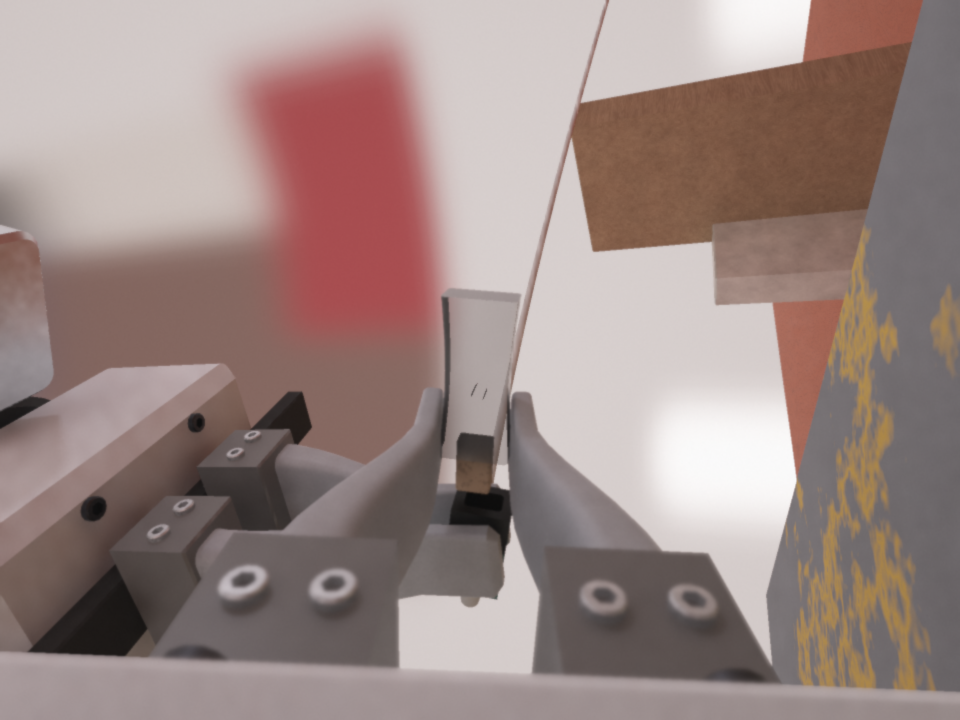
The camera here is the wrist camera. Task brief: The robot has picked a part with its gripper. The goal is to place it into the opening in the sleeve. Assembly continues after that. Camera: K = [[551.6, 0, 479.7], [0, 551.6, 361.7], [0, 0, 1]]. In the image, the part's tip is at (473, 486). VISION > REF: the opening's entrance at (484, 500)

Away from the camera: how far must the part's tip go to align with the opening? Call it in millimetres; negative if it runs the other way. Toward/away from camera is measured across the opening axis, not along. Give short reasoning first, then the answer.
Leading end at (473, 486), opening at (484, 500)
Gap along the axis ≈ 3.1 mm
Pushed straight in, it lands at (472, 497)
Its miss has a component of 0.6 px farther from the camera
Scale that way ≈ 3.07 px/mm
Offset = 0.6 / 3.07 = 0.2 mm
Answer: -0.2
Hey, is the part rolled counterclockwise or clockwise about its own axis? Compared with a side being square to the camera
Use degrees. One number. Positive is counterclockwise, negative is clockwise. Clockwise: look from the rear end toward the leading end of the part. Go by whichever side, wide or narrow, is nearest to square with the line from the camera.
-9
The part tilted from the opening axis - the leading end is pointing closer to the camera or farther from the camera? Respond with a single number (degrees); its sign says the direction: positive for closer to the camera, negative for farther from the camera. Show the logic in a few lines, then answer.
Leading end at (473, 486)
30 mm back along its center line: (479, 352)
If it were straight, that would be at (490, 358)
The difference has a component of 6.3 px farther from the camera
At about 2.22 px/mm, that's 6.3 / 2.22 = 2.8 mm
Its rear end leans asin(2.8 / 30) = 5° that way, so its leading end points closer to the camera
Answer: 5
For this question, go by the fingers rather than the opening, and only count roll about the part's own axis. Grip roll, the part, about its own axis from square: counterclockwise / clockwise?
Clockwise
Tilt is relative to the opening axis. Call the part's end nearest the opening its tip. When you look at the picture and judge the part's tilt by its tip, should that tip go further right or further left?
The tip should go further left.
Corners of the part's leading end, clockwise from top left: (459, 478), (492, 482), (488, 494), (454, 490)
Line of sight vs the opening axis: 50°
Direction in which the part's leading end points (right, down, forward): [-0.04, 0.94, 0.34]
